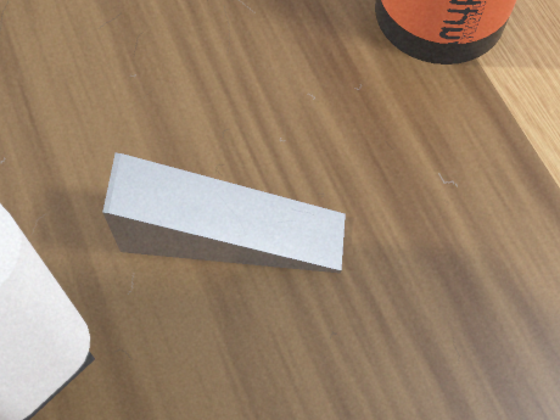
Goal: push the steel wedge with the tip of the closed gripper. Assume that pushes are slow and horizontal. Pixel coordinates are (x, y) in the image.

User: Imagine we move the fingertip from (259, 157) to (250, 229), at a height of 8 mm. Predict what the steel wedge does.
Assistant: It slides, and turns clockwise by about 35° (seen from above).
